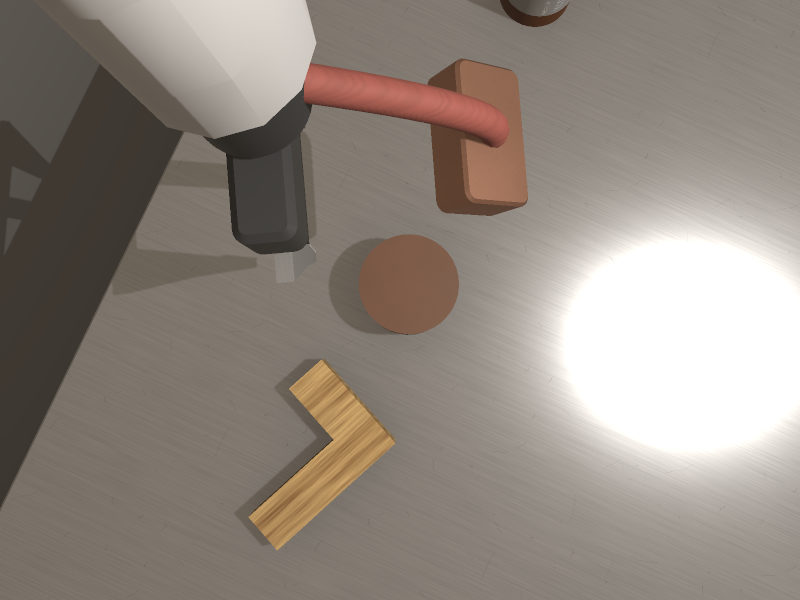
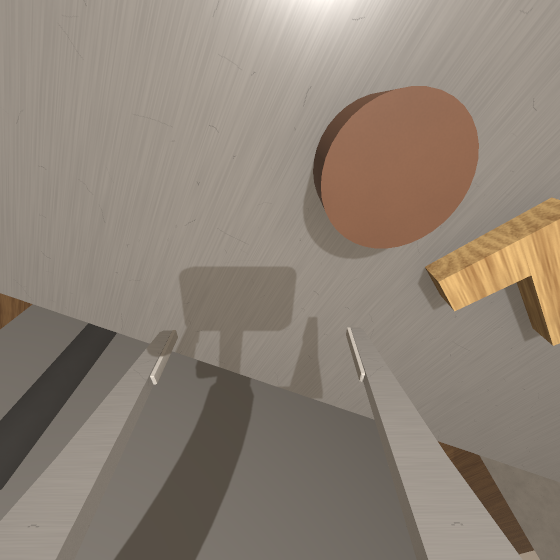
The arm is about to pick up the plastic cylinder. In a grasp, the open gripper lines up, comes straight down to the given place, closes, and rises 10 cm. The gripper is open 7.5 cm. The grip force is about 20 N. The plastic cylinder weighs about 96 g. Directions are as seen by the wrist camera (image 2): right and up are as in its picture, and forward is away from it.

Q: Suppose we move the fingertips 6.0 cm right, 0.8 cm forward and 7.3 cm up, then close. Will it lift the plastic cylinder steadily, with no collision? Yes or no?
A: Yes

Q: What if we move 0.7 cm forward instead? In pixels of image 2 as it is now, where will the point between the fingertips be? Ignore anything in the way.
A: (262, 329)

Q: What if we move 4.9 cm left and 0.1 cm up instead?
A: (152, 328)

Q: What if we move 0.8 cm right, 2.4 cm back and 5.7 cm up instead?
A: (278, 184)

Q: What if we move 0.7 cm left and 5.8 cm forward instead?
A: (257, 315)
